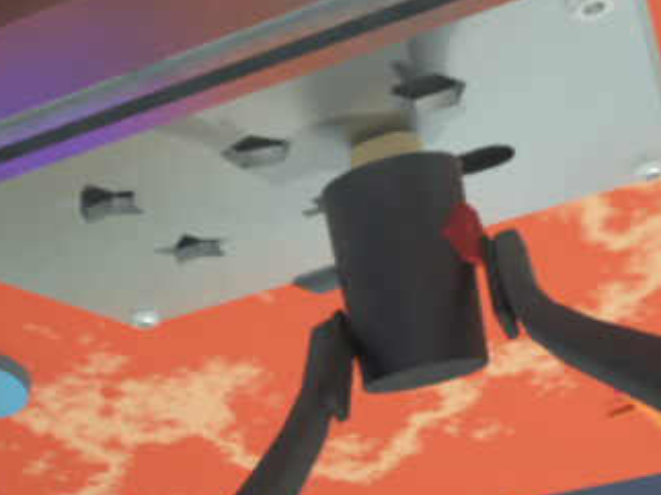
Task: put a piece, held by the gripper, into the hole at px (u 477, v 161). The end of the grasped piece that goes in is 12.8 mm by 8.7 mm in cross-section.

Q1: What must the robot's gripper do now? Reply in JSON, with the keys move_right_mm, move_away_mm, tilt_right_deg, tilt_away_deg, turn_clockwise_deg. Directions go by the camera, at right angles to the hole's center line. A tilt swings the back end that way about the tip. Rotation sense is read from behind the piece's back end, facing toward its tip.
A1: {"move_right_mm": 15.6, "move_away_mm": 15.0, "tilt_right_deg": 0, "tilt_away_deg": 0, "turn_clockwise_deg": 5}
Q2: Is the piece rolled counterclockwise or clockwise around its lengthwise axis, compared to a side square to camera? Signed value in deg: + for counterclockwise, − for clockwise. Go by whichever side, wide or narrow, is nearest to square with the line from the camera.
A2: 22
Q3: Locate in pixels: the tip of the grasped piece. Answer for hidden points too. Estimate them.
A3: [383, 147]
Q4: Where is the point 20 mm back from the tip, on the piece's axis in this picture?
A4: [404, 259]
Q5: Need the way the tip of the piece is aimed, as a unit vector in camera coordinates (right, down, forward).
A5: [-0.17, -0.88, 0.45]
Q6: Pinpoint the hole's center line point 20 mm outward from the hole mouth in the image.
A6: [501, 264]
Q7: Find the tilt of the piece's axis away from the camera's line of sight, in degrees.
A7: 64
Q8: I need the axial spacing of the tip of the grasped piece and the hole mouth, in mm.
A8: 1
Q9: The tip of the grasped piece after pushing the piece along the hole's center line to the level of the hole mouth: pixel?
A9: [383, 143]
